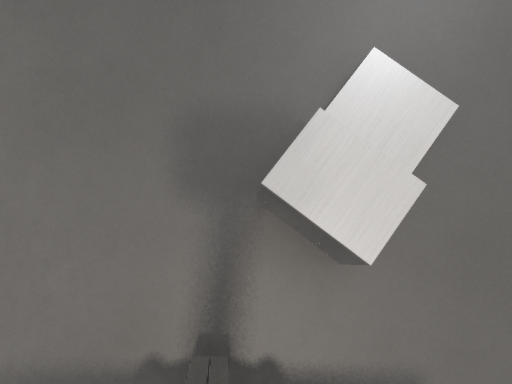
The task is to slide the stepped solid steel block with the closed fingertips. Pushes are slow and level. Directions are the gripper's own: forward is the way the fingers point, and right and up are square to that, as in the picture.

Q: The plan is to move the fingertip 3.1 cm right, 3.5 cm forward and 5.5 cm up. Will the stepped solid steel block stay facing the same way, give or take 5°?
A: No

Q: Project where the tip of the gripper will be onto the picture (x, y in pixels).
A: (305, 177)

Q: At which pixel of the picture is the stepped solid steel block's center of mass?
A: (347, 170)

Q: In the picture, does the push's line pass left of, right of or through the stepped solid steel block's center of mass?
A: Left of it

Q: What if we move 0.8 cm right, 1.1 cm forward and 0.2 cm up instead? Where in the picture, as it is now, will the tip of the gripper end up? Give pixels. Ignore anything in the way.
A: (235, 342)

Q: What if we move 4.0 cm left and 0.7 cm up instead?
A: (83, 351)

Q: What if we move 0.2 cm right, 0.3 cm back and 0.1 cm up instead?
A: (214, 377)
